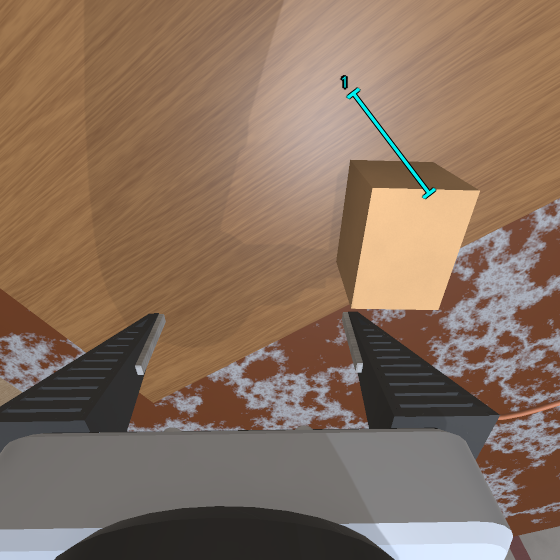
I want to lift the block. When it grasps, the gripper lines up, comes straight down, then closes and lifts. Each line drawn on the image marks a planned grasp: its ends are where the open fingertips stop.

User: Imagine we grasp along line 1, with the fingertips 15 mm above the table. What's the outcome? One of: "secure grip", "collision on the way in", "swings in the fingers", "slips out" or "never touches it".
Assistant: collision on the way in
